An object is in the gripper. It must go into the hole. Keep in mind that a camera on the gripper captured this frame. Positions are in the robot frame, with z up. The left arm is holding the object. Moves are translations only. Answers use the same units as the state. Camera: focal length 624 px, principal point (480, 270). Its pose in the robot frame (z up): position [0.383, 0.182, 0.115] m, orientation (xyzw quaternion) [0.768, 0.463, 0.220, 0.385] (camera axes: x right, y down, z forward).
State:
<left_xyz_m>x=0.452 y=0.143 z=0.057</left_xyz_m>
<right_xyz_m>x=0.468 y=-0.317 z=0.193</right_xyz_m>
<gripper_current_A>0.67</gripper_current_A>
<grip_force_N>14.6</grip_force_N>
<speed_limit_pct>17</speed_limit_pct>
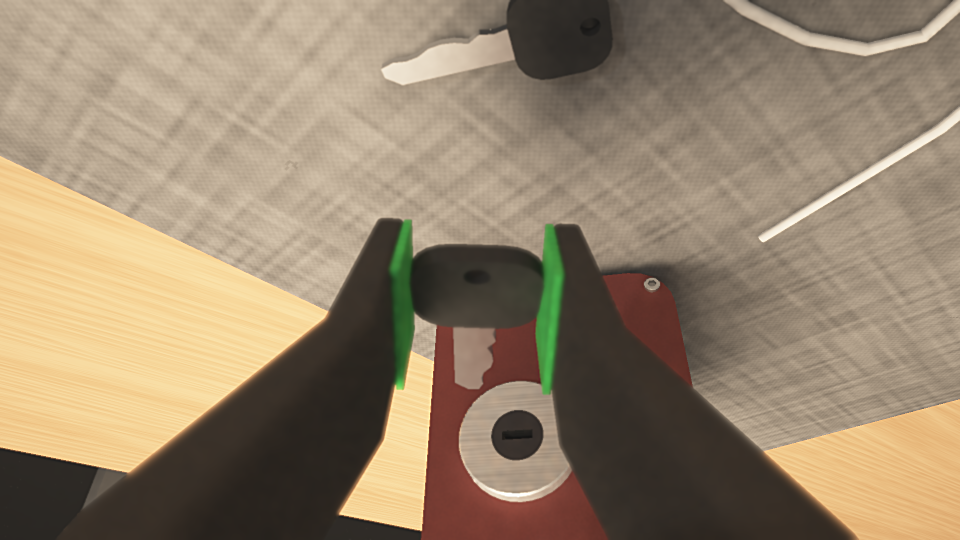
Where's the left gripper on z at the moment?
0.057
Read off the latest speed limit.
17%
